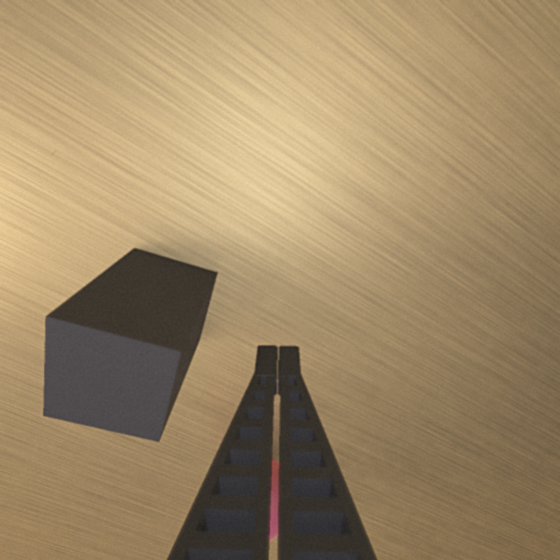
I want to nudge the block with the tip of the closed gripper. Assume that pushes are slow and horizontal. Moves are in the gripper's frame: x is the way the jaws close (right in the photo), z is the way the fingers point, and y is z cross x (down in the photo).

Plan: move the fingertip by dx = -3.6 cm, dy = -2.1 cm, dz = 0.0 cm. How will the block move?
It slides, and turns counterclockwise by about 25° (seen from above).
